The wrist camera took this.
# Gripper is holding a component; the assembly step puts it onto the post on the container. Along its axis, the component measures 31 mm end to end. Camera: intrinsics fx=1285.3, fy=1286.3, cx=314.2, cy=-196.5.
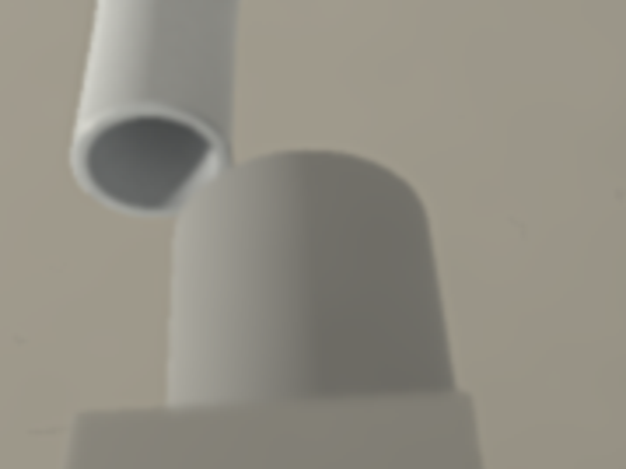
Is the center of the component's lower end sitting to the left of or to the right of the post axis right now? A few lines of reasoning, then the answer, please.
Leading end at (301, 235), post at (151, 163)
Gap along the axis ≈ 6.2 mm
Pushed straight on, it lands at (300, 163)
Its miss has a component of 148.0 px right
Scale that way ≈ 14.56 px/mm
Offset = 148.0 / 14.56 = 10.2 mm
So: right
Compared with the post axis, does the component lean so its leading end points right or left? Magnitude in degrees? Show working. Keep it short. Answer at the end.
Leading end at (301, 235)
10 mm back along its center line: (310, 376)
If it were straight, that would be at (304, 373)
The difference has a component of 5.7 px right
At about 17.16 px/mm, that's 5.7 / 17.16 = 0.3 mm
Its rear end leans asin(0.3 / 10) = 2° that way, so its leading end points left
So: left, 2°
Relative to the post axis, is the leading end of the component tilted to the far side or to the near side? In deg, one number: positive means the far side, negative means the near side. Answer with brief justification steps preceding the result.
If it were straight, the component would be seen about 49° from end-on
It's seen about 51° from end-on
Its rear end leans 51 - 49 = 2° to the far side, so its leading end points to the near side
So: -2
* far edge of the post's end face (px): (151, 219)
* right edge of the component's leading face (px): (427, 235)
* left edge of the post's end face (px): (71, 161)
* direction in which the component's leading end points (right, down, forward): [-0.06, -0.53, 0.84]
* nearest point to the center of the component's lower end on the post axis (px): (144, 236)
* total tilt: 3°
